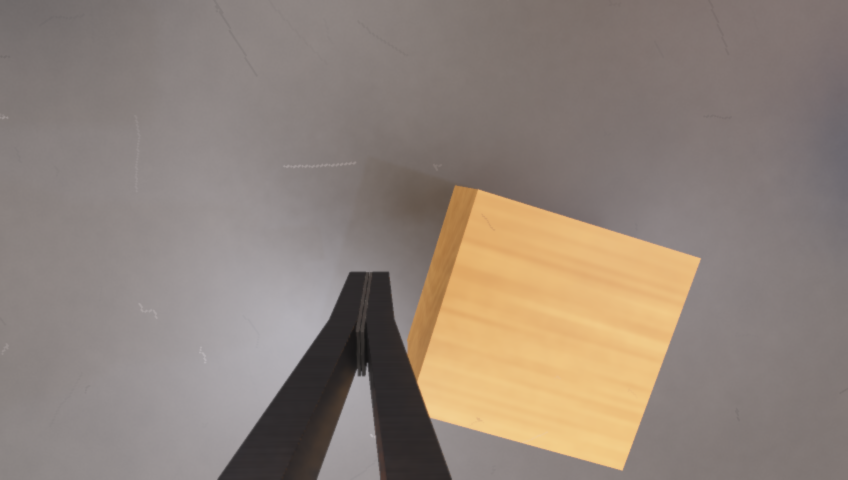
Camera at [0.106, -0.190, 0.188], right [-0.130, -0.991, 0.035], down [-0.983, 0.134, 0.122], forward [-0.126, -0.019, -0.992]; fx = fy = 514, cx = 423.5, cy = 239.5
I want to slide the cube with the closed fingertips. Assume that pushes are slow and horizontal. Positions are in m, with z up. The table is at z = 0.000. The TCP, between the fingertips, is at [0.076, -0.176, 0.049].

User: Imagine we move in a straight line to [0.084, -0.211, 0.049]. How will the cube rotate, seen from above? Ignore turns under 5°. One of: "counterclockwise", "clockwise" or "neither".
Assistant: clockwise

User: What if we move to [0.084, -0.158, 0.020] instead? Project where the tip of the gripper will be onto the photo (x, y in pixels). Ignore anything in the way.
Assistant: [318, 256]

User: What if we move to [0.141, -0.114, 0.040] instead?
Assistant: [116, 85]

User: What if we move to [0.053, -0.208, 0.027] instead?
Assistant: [485, 332]

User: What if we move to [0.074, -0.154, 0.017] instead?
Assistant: [314, 284]

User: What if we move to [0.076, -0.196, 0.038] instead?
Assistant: [441, 273]

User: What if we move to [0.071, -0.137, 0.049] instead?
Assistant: [232, 326]
